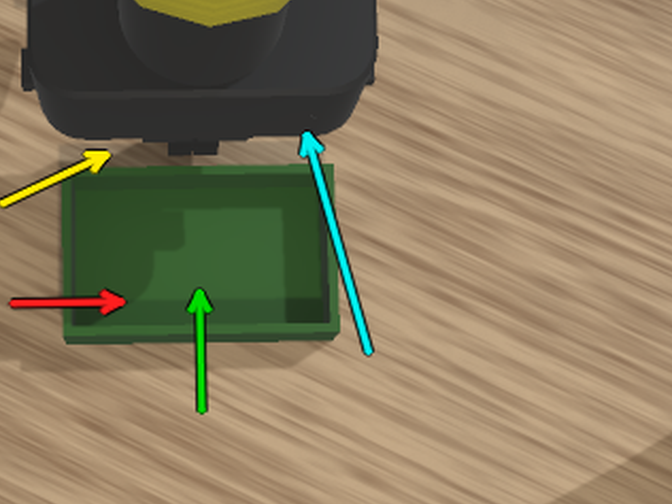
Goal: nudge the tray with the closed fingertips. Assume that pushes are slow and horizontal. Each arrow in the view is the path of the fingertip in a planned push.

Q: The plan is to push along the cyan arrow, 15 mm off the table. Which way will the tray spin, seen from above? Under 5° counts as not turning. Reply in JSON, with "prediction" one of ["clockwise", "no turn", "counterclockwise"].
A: {"prediction": "counterclockwise"}
